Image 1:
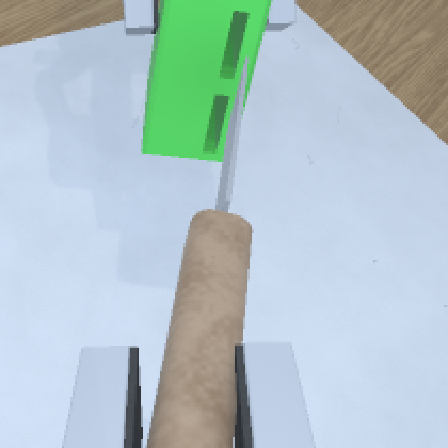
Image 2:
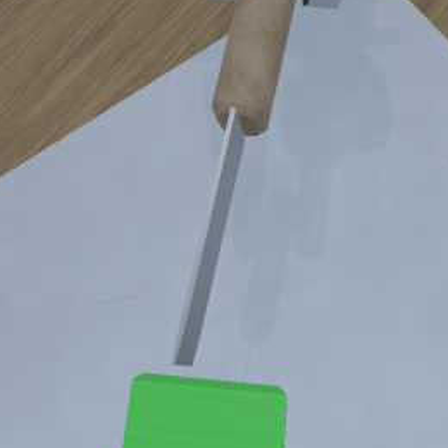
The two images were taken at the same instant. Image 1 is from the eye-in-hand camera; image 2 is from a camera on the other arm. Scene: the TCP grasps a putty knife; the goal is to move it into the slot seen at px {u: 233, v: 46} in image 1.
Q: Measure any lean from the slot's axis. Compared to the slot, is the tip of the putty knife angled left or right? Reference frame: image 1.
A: Right.

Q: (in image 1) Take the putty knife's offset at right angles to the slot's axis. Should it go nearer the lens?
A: Yes

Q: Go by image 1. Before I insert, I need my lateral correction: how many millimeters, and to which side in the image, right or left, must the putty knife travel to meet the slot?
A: 1 mm, left

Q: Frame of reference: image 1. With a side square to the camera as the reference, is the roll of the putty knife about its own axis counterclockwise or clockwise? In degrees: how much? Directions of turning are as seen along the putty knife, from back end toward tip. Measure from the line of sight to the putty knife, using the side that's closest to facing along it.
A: 6 degrees clockwise

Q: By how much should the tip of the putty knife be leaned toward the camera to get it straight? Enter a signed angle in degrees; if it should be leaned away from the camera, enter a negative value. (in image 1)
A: 8°

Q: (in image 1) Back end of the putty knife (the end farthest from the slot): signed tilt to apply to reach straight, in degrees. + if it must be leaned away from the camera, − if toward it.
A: 8°

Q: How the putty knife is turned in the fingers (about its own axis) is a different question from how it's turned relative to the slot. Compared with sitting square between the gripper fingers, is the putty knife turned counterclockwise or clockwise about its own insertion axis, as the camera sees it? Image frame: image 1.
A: Clockwise

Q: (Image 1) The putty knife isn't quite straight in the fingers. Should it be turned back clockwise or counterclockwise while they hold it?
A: It should be turned back counterclockwise, 11 degrees.

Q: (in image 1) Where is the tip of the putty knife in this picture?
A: (239, 86)

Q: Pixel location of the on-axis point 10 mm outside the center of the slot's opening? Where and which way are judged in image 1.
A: (234, 68)

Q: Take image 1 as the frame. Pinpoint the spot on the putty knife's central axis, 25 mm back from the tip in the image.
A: (232, 138)

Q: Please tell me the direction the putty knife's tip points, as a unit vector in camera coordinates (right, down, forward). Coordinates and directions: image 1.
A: [0.13, -0.50, 0.86]

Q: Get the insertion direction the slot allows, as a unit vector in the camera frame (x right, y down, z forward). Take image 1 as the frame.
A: [0.01, -0.60, 0.80]

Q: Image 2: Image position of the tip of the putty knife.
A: (182, 365)

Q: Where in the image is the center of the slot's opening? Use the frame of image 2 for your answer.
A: (188, 384)

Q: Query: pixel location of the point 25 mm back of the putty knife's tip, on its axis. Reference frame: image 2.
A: (206, 263)

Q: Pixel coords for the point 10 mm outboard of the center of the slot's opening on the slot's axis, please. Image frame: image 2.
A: (193, 338)

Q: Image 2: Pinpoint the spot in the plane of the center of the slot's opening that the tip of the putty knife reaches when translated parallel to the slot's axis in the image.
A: (180, 387)

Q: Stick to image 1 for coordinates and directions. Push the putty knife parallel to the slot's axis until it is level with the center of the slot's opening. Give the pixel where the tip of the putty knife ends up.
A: (238, 75)

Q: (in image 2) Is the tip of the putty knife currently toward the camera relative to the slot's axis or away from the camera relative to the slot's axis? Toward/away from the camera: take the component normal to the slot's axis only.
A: away

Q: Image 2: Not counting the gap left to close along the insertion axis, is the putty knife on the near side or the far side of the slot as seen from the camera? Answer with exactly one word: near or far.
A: far
